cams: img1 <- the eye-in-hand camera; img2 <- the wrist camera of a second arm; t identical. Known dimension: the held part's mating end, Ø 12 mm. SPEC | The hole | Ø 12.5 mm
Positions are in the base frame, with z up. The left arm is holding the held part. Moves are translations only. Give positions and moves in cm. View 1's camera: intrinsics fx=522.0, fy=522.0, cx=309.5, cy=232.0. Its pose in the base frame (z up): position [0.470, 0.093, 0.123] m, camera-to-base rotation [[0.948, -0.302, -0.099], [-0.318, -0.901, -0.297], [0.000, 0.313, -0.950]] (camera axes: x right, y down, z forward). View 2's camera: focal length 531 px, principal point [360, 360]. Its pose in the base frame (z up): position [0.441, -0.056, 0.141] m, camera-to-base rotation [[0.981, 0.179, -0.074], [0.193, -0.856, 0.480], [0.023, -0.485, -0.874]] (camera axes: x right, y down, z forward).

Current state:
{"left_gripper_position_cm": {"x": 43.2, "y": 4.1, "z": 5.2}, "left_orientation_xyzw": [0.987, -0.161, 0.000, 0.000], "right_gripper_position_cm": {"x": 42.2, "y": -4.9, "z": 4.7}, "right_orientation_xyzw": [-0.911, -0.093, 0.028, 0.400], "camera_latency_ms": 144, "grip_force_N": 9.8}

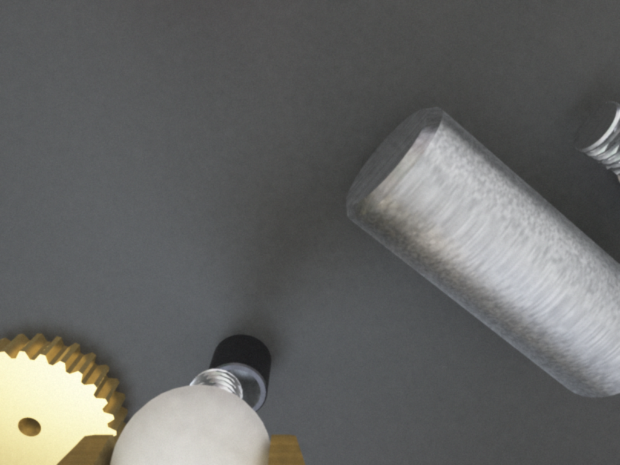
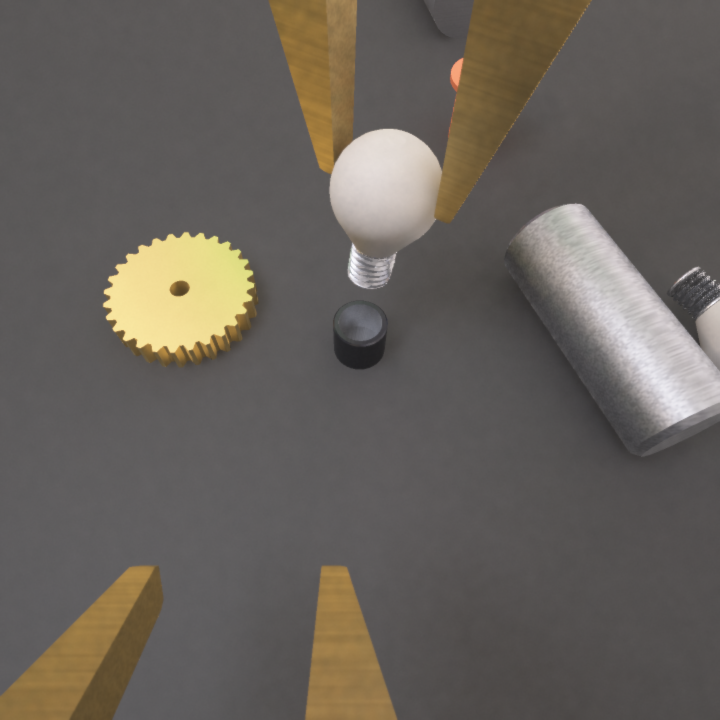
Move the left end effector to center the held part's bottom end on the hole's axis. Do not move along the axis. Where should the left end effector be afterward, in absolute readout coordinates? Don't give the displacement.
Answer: {"x": 43.2, "y": 3.3, "z": 5.2}
